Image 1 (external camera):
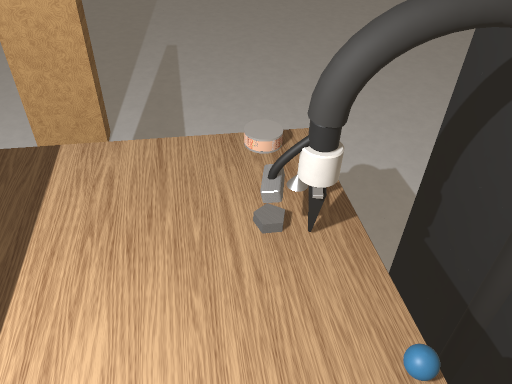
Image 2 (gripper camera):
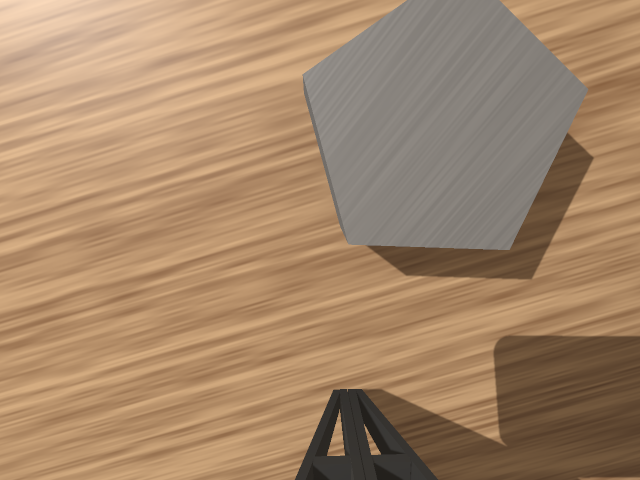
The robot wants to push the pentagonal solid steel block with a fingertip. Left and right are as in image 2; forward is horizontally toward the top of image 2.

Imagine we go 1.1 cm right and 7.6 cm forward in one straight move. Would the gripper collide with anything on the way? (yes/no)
yes
